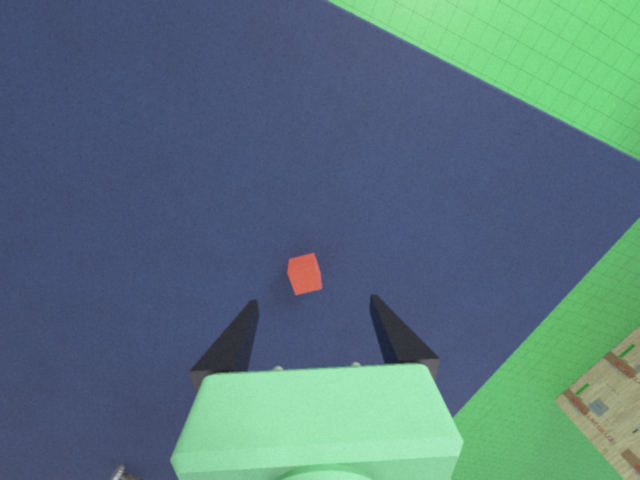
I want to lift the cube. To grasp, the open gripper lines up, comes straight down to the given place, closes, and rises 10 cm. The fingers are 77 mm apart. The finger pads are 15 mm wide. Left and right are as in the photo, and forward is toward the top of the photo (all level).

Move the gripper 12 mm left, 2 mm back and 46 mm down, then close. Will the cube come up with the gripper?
Yes

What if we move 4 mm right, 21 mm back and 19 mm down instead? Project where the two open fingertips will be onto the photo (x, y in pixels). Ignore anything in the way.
(270, 312) and (367, 308)

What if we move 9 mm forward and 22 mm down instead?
(262, 278) and (364, 274)

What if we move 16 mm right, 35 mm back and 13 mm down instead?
(286, 330) and (382, 326)

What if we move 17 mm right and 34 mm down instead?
(287, 279) and (381, 275)

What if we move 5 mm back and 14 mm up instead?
(255, 327) and (374, 321)

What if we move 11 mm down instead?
(260, 297) and (366, 293)
